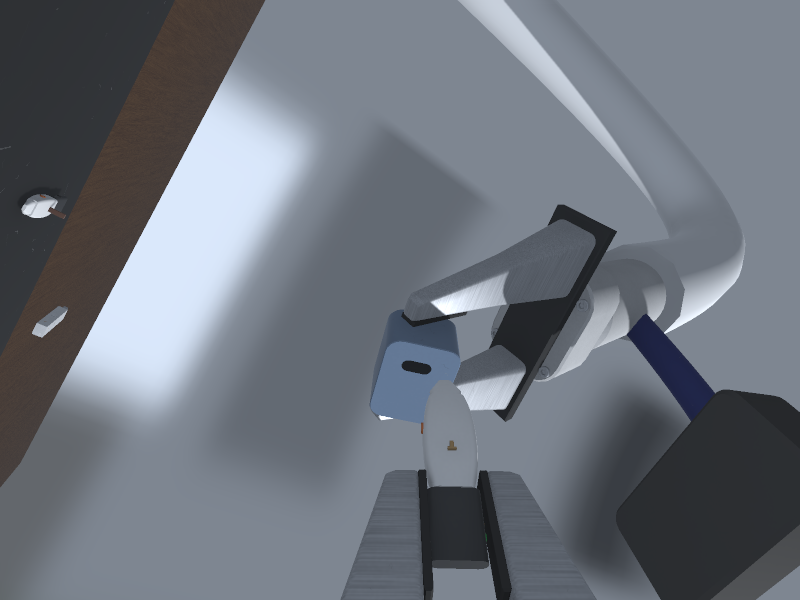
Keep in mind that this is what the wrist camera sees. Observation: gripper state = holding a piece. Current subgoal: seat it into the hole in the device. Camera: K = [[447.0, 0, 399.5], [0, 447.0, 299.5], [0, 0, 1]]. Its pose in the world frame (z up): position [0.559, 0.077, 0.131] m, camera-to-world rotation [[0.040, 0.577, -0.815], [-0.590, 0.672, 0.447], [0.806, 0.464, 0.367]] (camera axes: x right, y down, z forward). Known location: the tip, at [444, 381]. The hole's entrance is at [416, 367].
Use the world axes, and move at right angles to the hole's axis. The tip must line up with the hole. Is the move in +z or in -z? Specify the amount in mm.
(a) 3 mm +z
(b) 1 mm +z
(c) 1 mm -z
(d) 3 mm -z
d

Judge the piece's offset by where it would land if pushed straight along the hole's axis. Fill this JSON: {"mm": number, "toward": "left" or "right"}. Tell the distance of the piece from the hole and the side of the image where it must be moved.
{"mm": 7, "toward": "left"}

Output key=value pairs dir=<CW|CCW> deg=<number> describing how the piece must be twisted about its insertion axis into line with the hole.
dir=CW deg=13

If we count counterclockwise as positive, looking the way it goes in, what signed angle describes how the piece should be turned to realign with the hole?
-13°

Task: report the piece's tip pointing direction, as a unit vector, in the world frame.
[-1.00, -0.09, 0.00]

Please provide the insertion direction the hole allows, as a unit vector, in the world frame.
[-1.00, 0.02, 0.10]

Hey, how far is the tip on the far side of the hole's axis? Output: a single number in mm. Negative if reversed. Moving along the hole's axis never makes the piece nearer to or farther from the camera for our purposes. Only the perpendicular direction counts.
-4

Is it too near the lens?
Yes

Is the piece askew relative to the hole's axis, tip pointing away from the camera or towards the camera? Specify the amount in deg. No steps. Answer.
8° towards

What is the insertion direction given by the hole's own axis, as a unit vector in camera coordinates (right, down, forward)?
[0.03, -0.52, 0.85]

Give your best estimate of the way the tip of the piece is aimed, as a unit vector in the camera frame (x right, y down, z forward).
[0.02, -0.63, 0.77]

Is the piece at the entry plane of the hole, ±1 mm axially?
no

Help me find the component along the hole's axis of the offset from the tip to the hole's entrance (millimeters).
11

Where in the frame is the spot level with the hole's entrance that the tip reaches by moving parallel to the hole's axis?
[442, 356]
